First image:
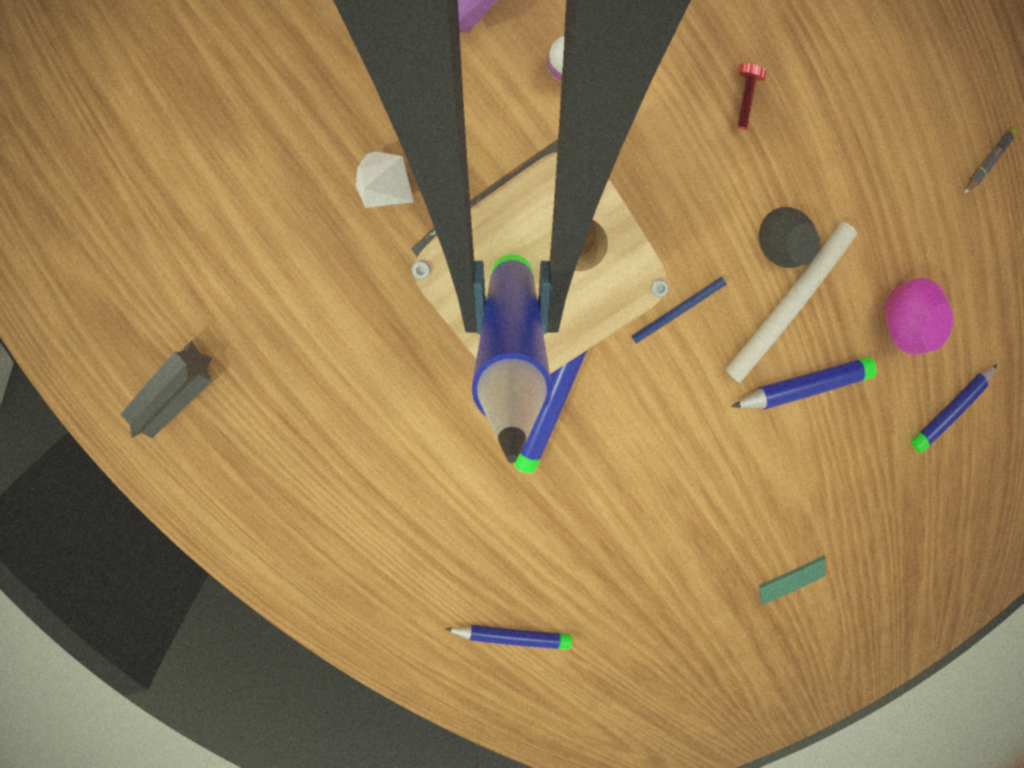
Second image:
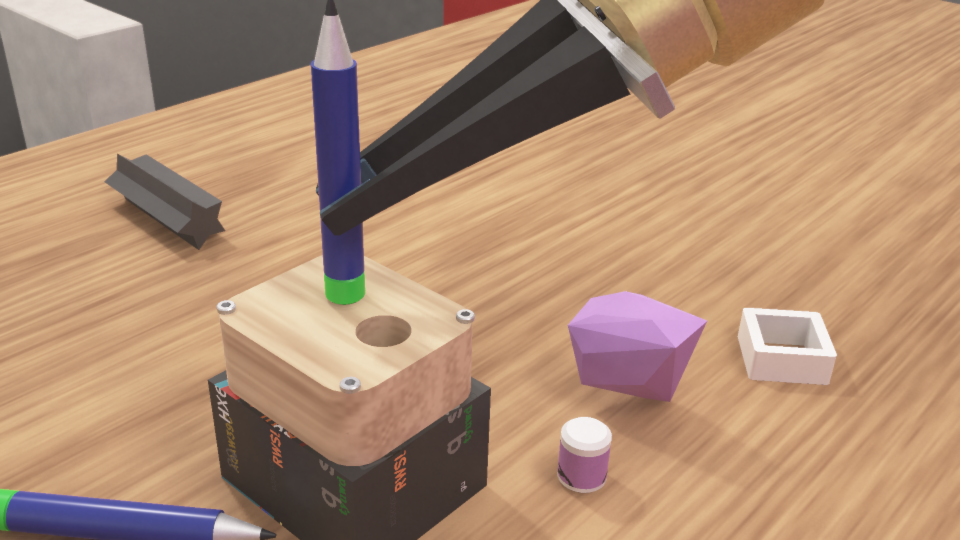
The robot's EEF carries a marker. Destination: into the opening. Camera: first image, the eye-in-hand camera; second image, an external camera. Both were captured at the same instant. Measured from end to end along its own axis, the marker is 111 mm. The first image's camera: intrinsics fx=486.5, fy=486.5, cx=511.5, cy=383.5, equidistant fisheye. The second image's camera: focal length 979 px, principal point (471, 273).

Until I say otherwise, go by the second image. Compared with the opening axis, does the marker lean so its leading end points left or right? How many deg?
0 degrees
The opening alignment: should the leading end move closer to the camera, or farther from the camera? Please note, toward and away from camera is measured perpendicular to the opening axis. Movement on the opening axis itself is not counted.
closer
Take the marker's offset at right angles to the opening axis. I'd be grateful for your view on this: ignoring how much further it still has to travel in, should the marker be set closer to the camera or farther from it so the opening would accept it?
closer
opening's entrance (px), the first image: (580, 244)
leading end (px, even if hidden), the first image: (512, 273)
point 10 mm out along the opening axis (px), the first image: (584, 249)
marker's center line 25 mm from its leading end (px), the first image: (512, 293)
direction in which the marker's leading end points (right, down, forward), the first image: [0.00, -0.45, 0.89]
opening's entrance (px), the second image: (383, 330)
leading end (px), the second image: (345, 295)
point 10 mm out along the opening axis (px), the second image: (382, 307)
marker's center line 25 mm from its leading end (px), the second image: (342, 236)
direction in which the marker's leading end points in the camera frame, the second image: [-0.02, 0.86, 0.52]
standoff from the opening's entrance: 1 mm
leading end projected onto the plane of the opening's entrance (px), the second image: (345, 297)
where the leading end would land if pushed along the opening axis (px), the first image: (512, 273)
